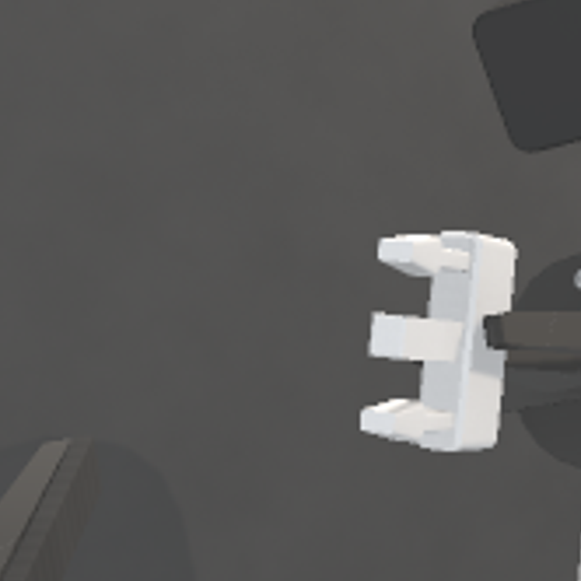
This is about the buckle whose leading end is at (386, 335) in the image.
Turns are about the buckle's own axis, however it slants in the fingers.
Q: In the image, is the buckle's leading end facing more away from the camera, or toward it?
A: toward

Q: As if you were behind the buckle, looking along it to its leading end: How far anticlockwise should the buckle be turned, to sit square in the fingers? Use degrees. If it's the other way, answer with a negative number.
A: -16

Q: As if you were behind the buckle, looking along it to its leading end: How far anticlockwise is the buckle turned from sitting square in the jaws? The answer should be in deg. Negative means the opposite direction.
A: 16

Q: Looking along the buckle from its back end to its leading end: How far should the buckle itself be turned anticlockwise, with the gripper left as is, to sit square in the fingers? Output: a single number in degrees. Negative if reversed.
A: -16

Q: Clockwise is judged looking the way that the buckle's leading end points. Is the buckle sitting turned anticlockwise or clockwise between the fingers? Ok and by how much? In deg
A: anticlockwise, 16°
